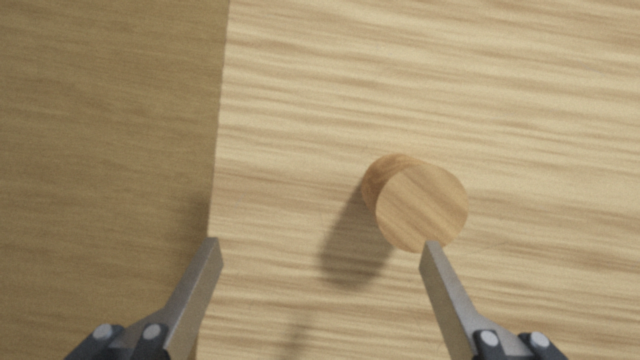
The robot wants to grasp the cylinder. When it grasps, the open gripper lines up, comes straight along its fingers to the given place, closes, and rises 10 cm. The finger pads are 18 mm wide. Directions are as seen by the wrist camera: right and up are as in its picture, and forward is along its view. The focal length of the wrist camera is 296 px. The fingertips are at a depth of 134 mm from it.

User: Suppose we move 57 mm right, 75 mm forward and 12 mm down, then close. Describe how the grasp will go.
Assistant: A finger catches its edge, and pushes it aside.
